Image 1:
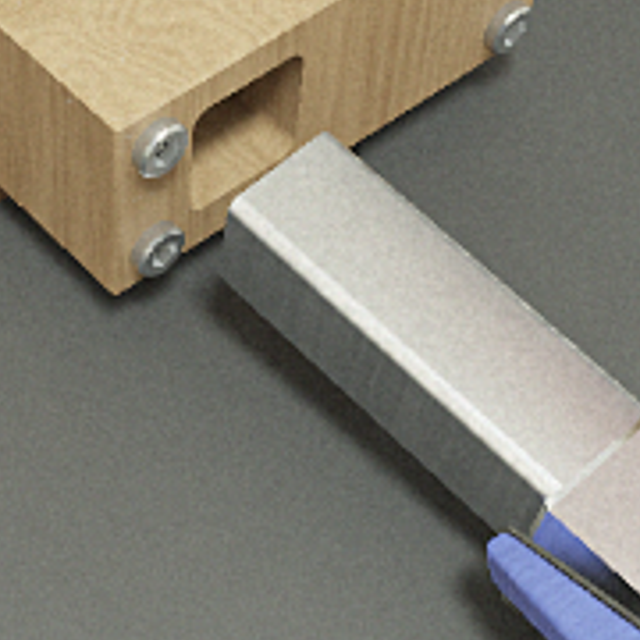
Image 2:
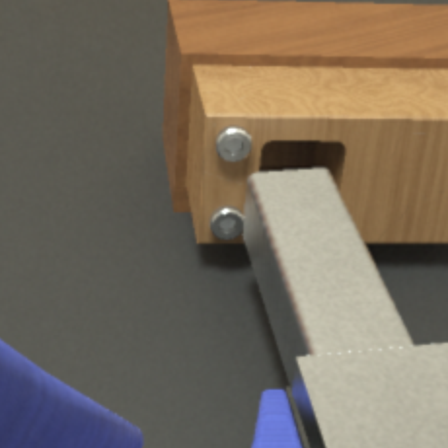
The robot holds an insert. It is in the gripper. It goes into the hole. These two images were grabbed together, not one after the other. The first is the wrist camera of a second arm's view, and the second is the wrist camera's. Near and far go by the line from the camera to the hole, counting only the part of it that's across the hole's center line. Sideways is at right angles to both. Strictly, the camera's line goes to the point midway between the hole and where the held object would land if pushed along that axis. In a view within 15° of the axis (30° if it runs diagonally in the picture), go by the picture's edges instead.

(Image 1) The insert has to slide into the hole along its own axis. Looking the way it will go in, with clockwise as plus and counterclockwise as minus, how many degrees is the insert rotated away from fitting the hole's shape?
-3°
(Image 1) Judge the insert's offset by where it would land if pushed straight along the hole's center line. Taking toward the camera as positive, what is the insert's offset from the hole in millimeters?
2 mm
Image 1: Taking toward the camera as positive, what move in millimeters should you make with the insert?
-2 mm
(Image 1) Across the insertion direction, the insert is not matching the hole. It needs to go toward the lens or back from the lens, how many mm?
Back from the lens, 2 mm.
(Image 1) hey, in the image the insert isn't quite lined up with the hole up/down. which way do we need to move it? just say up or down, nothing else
up
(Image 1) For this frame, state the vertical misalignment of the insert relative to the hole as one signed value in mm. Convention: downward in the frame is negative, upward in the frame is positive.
-4 mm
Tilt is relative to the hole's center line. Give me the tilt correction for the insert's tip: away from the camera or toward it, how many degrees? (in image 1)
Away from the camera, 8°
